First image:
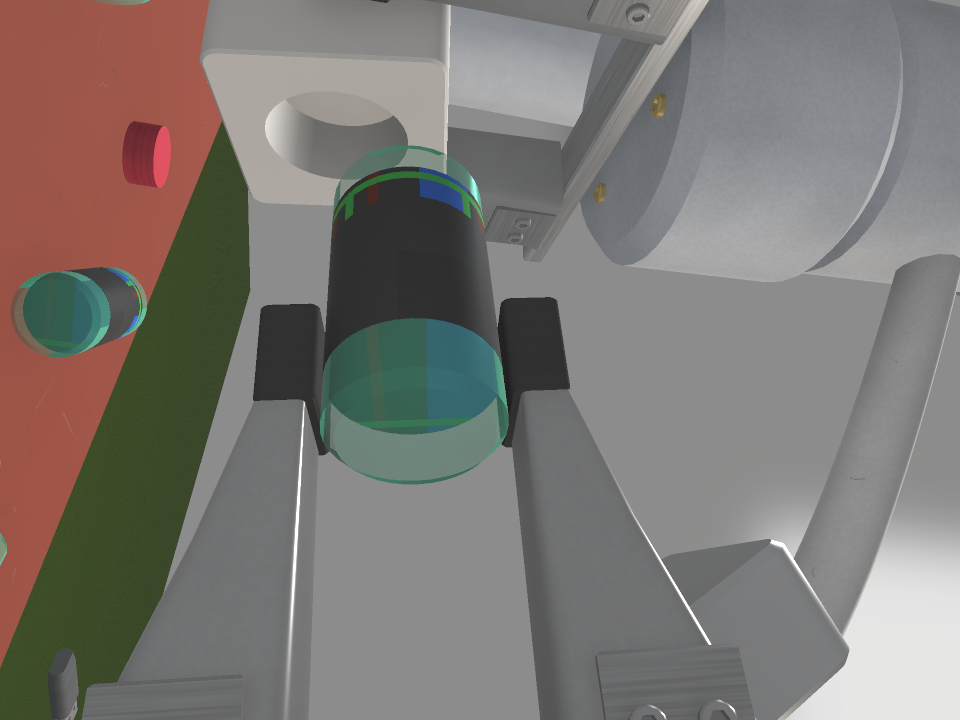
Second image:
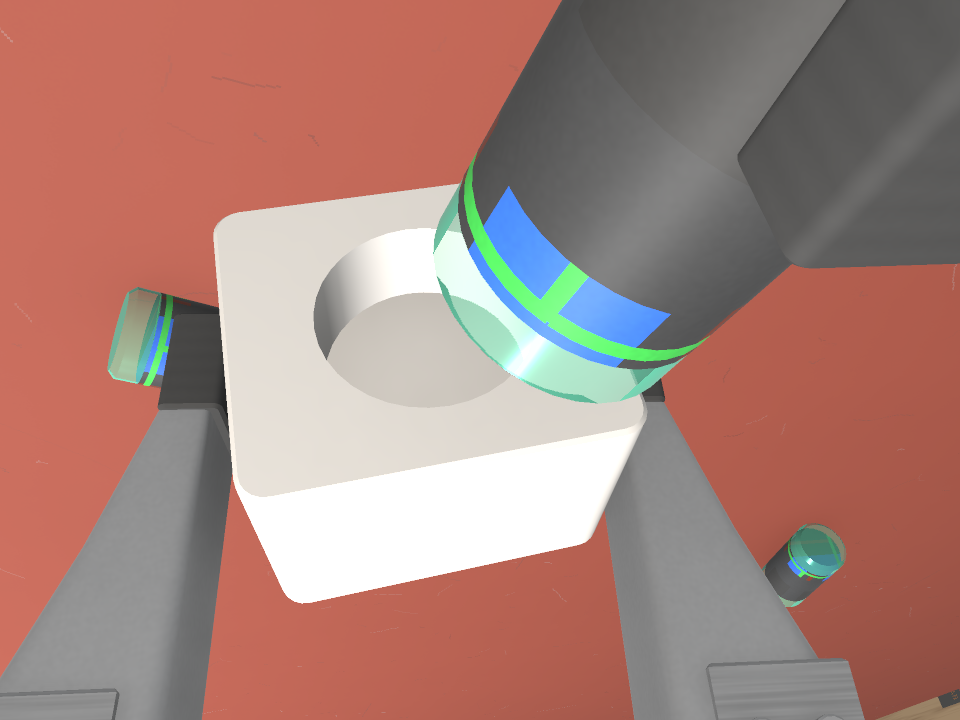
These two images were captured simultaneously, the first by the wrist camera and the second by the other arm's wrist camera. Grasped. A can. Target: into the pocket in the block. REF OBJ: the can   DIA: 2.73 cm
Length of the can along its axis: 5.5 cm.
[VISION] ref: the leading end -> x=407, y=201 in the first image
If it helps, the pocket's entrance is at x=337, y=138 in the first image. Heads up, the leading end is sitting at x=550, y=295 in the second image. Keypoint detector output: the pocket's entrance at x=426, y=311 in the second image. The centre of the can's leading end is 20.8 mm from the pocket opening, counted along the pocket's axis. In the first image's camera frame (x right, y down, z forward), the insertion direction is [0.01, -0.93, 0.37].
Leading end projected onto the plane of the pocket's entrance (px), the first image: x=412, y=111
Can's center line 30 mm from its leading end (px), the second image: x=737, y=64

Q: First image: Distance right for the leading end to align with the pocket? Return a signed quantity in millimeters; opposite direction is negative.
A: -15

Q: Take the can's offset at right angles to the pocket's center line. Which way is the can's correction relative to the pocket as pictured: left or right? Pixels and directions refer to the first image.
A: Left
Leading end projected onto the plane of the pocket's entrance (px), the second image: x=529, y=399

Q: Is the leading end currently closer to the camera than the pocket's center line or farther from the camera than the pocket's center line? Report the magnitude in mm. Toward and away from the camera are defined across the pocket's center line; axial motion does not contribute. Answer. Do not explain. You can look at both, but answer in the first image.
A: Closer, 12 mm

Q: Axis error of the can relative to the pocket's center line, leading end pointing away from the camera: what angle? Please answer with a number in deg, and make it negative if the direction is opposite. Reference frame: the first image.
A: +20

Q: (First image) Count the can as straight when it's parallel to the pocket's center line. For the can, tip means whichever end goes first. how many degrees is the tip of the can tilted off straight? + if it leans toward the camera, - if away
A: -20°

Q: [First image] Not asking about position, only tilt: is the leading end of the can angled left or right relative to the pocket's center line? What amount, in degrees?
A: Left, 2°

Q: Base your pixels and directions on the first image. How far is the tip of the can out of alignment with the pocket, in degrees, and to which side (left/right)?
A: 2 degrees, left
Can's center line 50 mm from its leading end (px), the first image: x=414, y=410
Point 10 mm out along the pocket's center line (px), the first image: x=333, y=179

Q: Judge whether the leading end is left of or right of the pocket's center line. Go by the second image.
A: Right

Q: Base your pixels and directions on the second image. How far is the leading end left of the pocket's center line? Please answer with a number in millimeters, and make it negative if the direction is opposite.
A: -14

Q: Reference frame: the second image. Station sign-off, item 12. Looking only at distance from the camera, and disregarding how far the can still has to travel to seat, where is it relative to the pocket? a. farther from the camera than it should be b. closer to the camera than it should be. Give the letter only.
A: b

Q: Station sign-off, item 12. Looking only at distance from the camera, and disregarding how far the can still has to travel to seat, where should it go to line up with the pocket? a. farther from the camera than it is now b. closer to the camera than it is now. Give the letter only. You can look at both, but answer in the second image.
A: a
